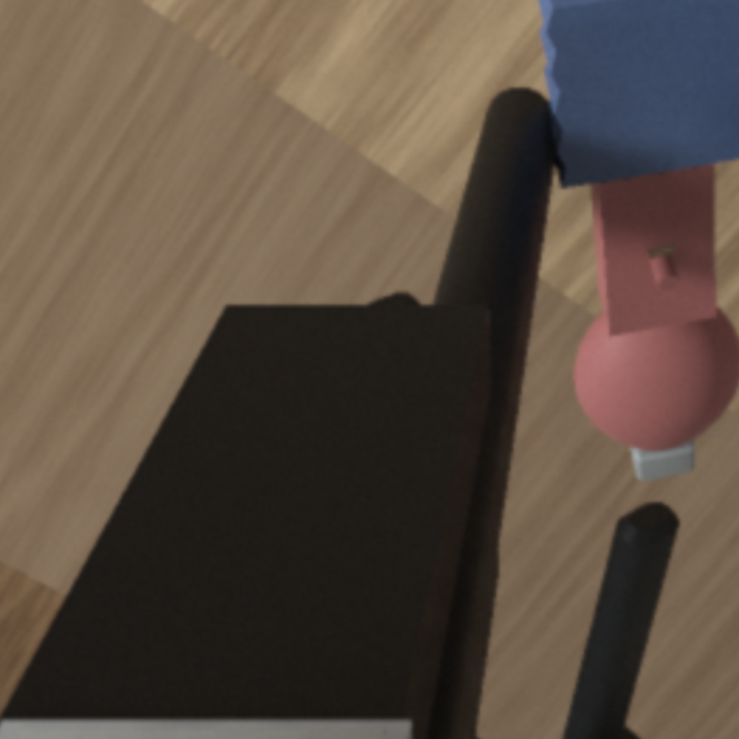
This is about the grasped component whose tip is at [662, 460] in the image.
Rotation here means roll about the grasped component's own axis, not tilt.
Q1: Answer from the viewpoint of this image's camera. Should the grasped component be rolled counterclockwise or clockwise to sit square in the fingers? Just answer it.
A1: Clockwise

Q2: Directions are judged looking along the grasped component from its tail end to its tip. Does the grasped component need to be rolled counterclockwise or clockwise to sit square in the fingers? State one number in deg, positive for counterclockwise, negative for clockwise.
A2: -12

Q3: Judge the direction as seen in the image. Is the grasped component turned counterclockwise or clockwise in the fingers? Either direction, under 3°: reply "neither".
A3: Counterclockwise
